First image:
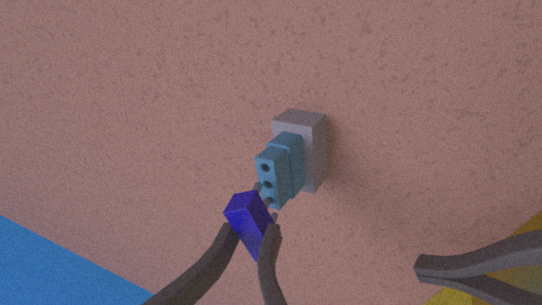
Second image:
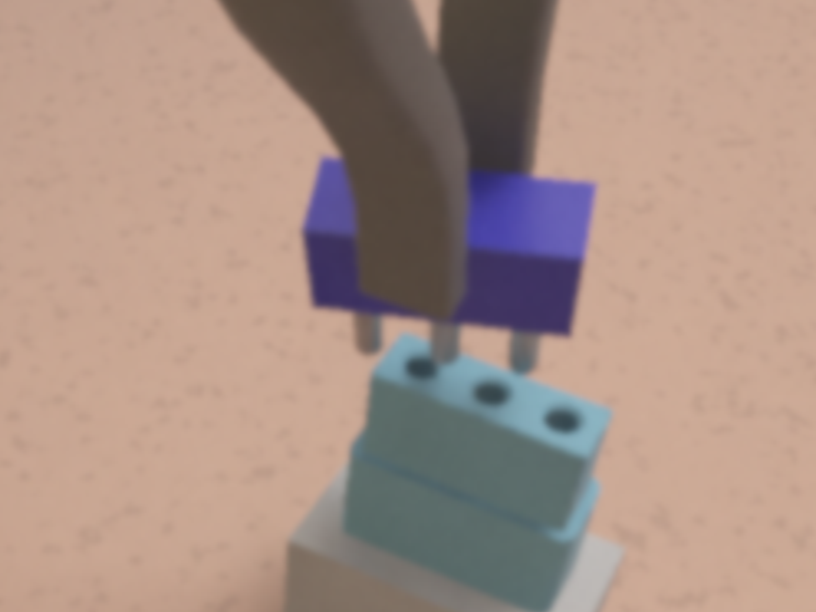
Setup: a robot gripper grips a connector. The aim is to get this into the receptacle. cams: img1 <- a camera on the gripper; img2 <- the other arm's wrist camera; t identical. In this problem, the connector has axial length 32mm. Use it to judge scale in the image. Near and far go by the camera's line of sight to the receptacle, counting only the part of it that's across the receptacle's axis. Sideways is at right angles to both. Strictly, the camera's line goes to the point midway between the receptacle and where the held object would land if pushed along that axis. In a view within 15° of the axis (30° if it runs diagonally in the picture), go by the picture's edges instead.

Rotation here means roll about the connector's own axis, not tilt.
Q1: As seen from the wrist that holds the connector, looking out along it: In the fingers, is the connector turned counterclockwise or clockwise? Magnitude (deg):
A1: 16° counterclockwise
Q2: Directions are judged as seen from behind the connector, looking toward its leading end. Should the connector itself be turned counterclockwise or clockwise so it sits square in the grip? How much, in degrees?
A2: 16° clockwise
